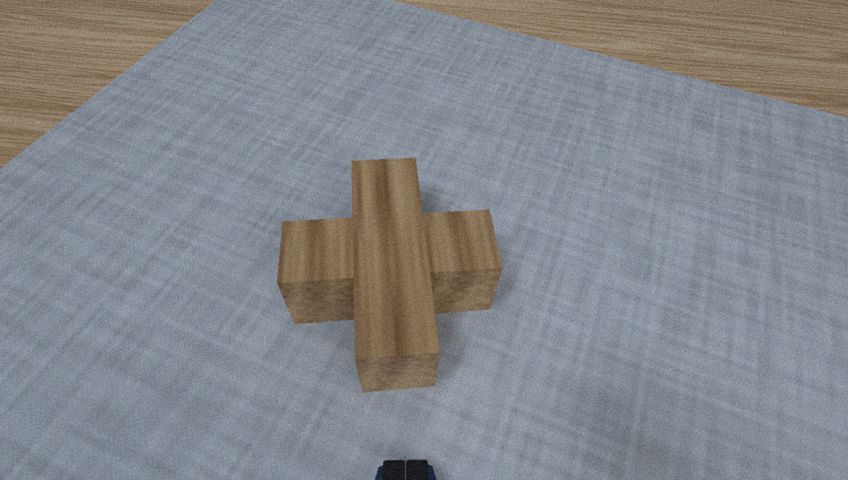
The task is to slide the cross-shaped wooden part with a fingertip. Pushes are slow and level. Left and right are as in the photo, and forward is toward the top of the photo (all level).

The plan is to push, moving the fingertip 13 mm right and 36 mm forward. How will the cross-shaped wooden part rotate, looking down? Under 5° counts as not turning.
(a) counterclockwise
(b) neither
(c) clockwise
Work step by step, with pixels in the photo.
The push goes from [405, 469] to [446, 352].
In the photo, it goes mostly up.
The center of mass is at [390, 267]. Projected to the push's height, it's at [391, 281].
The push's line passes right of the center of mass.
Pushing up, right of the center of mass, turns it counterclockwise.
Answer: a

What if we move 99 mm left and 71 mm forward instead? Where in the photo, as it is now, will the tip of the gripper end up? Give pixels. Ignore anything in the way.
[138, 256]

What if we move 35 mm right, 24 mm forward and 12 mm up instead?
[526, 375]
